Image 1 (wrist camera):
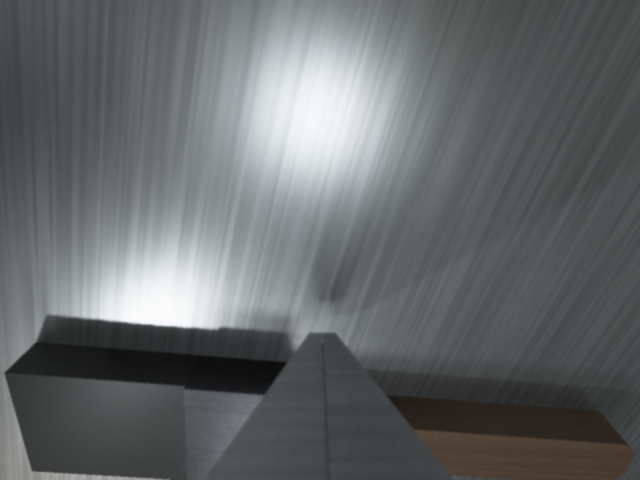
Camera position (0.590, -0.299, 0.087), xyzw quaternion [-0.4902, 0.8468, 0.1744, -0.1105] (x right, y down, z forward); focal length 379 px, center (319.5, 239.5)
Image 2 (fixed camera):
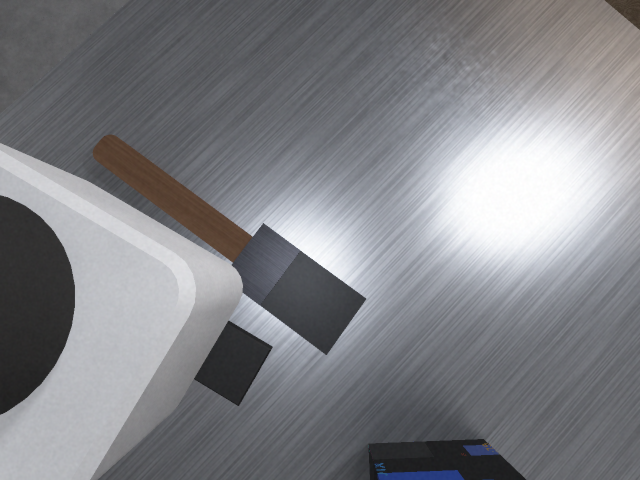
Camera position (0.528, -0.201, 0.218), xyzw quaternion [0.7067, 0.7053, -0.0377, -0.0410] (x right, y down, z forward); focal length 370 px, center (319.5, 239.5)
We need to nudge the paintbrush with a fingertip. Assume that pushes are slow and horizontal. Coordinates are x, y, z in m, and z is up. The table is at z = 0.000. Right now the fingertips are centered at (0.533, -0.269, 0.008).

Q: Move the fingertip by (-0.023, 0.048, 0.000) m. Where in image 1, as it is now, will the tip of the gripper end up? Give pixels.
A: (223, 458)

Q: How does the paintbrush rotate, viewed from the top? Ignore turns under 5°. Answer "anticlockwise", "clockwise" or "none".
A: anticlockwise
